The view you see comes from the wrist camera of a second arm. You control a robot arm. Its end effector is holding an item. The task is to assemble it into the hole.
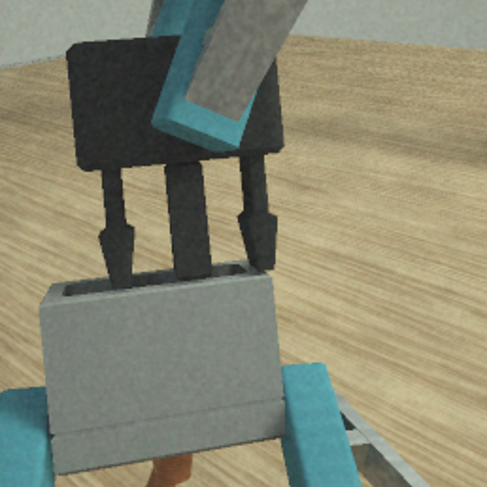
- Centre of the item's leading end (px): (192, 274)
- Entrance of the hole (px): (155, 278)
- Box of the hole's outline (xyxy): [60, 262, 249, 297]
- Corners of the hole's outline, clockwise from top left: (66, 284), (237, 262), (249, 273), (60, 297)
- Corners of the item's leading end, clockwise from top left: (114, 278), (264, 260), (275, 269), (111, 289)
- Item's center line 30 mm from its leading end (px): (173, 73)
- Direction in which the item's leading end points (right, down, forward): [0.10, 1.00, 0.00]
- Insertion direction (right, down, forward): [0.10, 1.00, 0.00]
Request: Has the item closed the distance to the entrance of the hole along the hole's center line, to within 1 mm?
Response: Yes
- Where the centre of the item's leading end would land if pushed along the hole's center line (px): (193, 277)
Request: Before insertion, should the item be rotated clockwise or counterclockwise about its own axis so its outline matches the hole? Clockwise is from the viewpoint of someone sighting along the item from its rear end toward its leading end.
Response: Counterclockwise
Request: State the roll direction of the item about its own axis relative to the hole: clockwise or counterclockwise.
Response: Clockwise
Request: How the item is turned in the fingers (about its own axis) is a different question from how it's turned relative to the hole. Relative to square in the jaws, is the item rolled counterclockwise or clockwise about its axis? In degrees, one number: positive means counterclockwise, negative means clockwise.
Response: -14.6
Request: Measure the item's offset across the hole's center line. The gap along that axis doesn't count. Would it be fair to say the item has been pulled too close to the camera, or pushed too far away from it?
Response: pulled
